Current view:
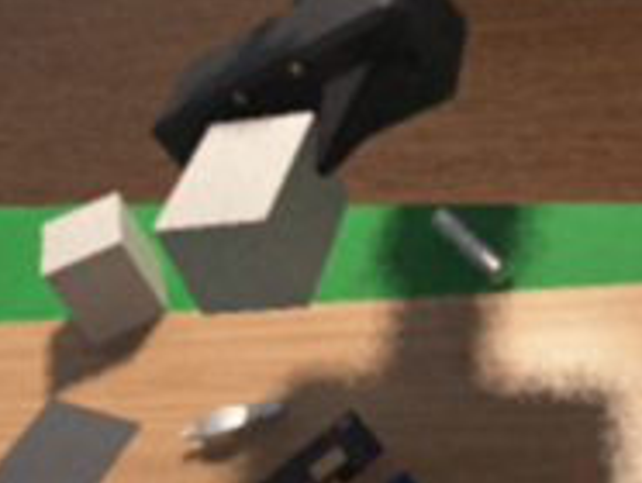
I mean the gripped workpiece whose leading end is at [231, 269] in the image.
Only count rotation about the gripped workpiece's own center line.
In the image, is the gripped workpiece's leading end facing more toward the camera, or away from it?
Toward
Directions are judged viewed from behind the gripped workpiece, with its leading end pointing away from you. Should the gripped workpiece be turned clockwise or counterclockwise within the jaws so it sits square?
Clockwise
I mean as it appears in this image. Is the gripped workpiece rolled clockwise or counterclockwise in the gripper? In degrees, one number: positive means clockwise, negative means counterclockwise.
17
